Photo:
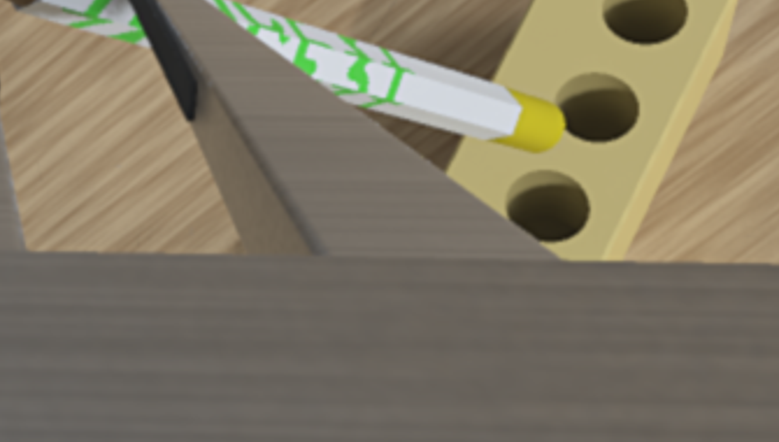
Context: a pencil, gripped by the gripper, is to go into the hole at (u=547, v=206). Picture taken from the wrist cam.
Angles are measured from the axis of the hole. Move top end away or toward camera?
away

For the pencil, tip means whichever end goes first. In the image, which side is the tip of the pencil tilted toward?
Right

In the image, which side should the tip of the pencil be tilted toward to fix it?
Left

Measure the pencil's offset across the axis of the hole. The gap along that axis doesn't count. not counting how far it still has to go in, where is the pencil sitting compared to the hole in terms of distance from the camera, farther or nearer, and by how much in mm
farther, 8 mm
